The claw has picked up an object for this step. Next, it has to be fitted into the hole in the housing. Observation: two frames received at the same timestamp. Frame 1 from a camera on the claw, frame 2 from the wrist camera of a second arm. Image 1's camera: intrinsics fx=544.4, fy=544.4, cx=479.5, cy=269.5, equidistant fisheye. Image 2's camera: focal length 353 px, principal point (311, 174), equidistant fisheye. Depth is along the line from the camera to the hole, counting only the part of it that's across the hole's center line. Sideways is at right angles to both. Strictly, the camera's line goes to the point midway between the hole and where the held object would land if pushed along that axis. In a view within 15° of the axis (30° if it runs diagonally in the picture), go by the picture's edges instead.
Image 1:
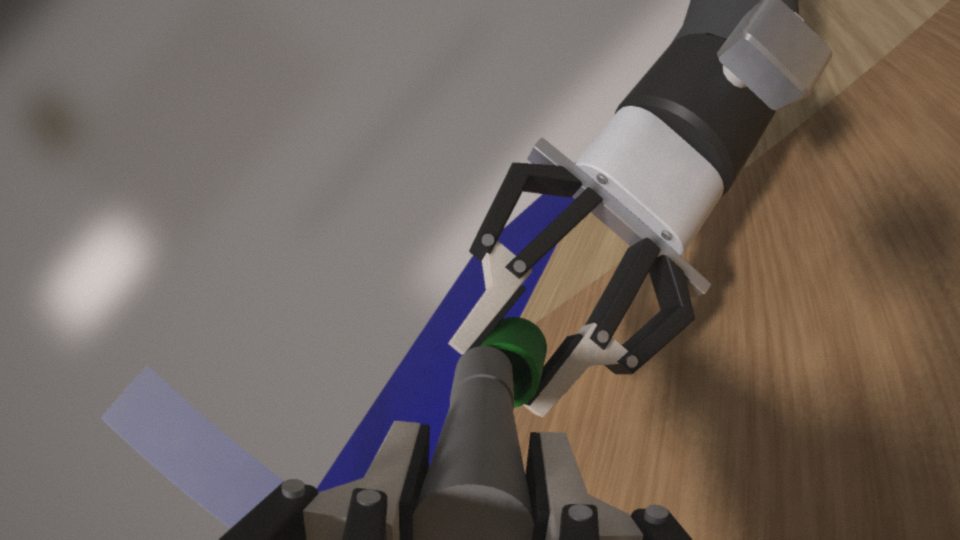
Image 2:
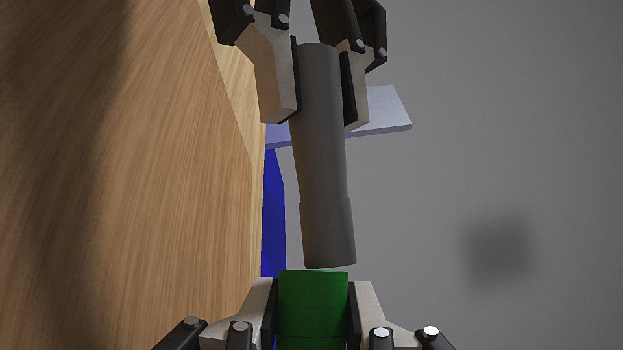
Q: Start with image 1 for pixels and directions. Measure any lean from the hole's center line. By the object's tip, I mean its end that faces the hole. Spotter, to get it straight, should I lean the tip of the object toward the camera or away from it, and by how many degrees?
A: Toward the camera, 4°

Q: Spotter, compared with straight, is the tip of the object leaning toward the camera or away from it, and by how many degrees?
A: Away from the camera, 4°

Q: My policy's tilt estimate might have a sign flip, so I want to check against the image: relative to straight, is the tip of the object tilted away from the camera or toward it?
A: The tip is tilted away from the camera.

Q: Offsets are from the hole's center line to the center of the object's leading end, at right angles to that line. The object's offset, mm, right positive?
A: -7 mm

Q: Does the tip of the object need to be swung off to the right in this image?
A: Yes.

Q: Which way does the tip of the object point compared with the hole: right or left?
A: Left
